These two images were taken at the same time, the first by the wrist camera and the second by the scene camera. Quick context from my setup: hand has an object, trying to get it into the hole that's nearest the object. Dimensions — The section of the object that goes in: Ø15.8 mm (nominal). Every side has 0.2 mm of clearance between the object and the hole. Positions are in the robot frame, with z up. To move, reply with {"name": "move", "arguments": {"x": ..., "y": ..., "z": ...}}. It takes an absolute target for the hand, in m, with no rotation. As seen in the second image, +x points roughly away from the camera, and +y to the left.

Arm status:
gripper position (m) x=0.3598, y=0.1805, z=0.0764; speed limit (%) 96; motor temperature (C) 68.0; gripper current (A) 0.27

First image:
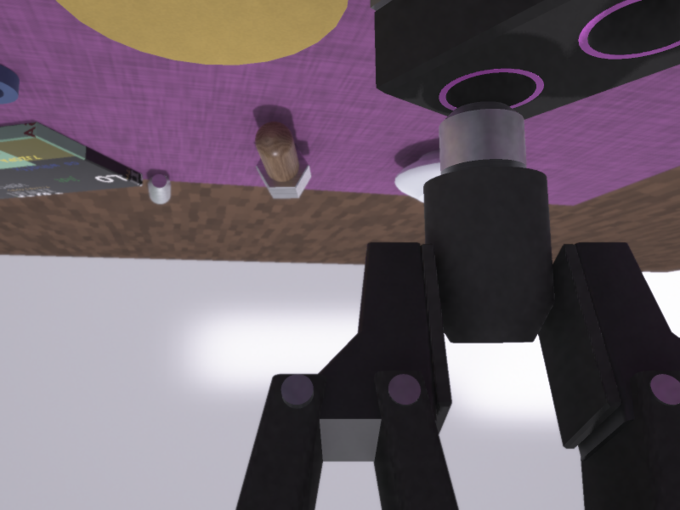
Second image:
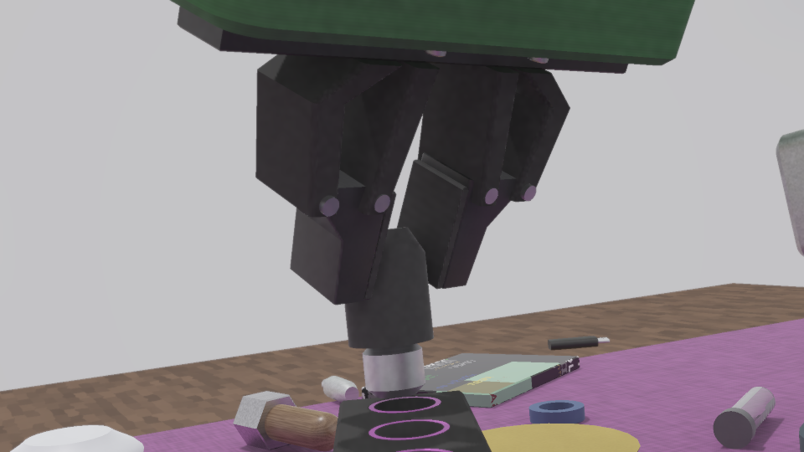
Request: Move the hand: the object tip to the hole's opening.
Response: {"name": "move", "arguments": {"x": 0.3559, "y": 0.1786, "z": 0.0743}}
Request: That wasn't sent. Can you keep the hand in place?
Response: {"name": "move", "arguments": {"x": 0.3598, "y": 0.1805, "z": 0.0764}}
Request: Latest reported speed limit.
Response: 96%
